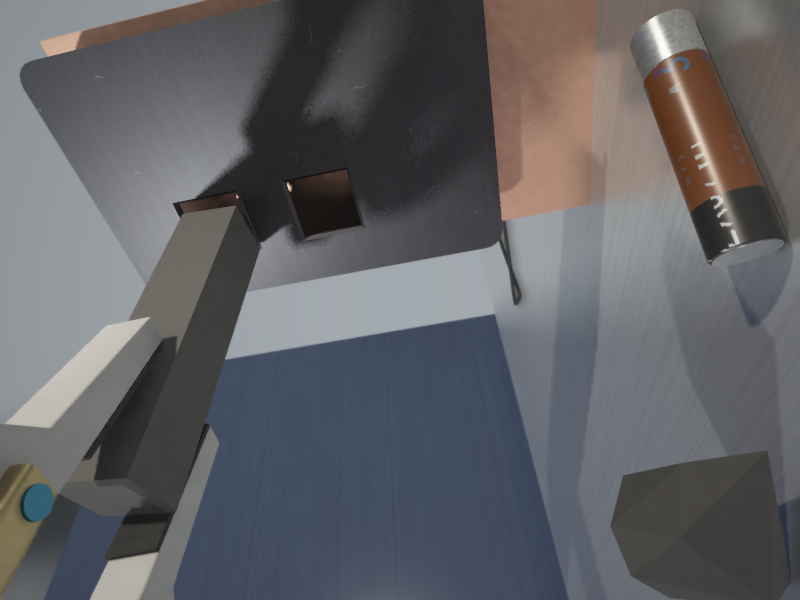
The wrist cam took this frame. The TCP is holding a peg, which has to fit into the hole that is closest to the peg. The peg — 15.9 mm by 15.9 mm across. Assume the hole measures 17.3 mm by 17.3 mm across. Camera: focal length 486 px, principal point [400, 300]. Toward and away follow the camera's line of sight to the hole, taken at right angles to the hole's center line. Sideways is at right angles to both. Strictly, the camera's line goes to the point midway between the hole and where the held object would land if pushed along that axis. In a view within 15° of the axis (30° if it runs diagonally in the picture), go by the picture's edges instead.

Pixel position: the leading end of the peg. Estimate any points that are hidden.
[223, 229]
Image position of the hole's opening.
[218, 226]
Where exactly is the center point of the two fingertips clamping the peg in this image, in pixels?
[166, 389]
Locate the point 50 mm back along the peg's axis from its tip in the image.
[161, 380]
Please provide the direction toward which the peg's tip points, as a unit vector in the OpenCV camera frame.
[0.03, -0.75, 0.66]
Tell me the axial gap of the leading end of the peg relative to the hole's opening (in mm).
2.2 mm
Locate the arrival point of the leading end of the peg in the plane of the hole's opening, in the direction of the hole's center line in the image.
[225, 226]
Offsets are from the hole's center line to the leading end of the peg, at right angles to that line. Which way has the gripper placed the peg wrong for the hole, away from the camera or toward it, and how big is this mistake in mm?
Toward the camera, 1.3 mm.
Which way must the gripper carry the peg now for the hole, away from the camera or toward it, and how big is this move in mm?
Away from the camera, 1.3 mm.
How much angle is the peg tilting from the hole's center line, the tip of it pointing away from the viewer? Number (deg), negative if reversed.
-11.5
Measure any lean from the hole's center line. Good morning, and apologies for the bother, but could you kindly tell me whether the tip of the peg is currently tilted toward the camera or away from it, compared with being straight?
Toward
